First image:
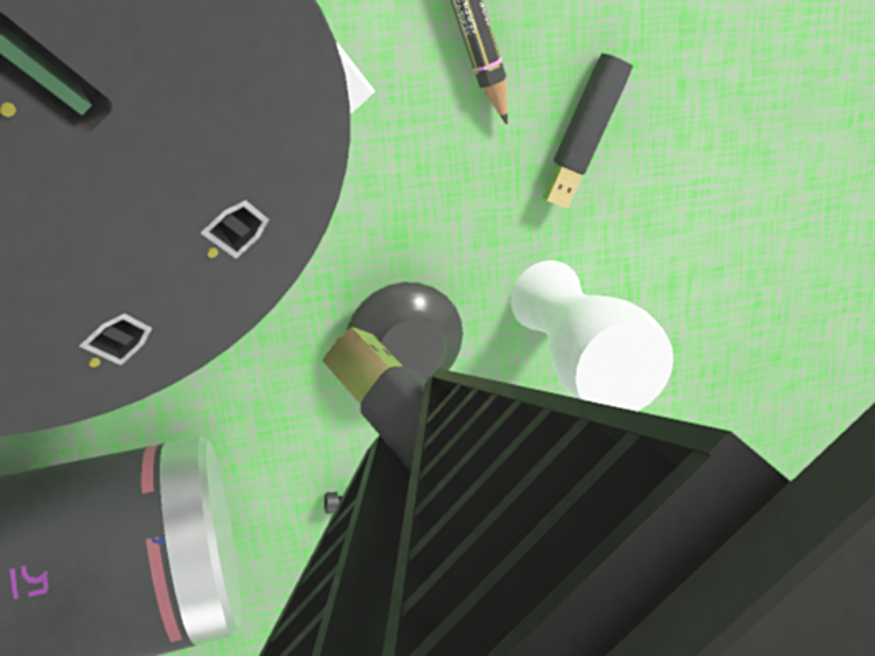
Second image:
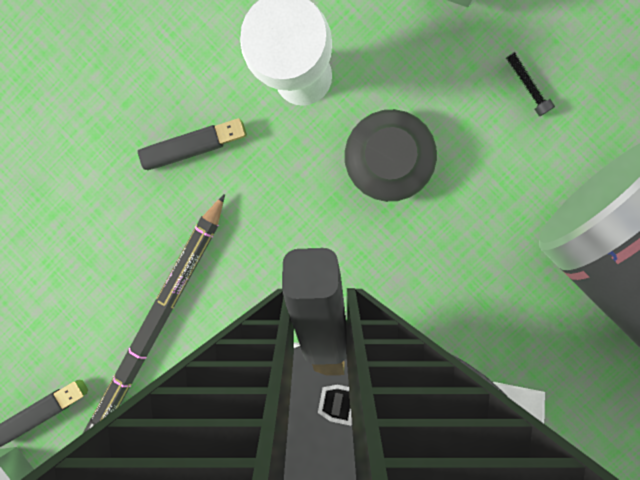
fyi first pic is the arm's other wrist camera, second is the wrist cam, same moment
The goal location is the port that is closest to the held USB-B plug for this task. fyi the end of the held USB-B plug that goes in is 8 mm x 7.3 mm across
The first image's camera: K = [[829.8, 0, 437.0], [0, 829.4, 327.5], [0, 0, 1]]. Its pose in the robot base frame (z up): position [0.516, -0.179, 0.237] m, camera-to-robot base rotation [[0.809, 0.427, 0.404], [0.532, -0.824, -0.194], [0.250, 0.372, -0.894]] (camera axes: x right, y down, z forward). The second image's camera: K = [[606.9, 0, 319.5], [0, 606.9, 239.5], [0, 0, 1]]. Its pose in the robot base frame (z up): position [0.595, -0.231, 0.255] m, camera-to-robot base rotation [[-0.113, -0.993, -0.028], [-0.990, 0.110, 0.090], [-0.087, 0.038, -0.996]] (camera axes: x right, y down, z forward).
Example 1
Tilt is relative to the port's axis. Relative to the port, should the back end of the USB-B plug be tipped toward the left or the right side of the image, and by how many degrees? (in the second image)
Toward the right side, 6 degrees
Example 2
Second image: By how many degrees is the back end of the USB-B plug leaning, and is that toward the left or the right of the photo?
6°, toward the left.
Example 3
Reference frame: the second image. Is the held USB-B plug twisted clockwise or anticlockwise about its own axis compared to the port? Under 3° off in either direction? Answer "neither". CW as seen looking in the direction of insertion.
anticlockwise
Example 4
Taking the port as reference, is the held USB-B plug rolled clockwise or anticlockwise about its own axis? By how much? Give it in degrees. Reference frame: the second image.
anticlockwise, 11°
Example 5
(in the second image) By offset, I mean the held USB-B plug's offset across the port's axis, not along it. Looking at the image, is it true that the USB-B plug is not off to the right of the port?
Yes
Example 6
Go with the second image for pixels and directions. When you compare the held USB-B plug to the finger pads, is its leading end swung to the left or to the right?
right
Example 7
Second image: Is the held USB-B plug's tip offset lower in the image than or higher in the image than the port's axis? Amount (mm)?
higher, 2.0 mm
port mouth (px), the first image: [238, 228]
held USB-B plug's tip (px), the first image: [348, 346]
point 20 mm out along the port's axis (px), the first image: [283, 293]
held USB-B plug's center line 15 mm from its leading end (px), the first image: [400, 403]
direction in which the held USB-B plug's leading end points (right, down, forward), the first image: [-0.60, -0.58, 0.55]
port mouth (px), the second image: [337, 403]
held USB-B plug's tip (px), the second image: [329, 359]
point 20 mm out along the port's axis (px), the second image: [340, 386]
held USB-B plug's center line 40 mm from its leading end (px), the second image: [314, 293]
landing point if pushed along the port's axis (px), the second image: [325, 396]
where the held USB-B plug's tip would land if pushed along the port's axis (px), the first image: [256, 218]
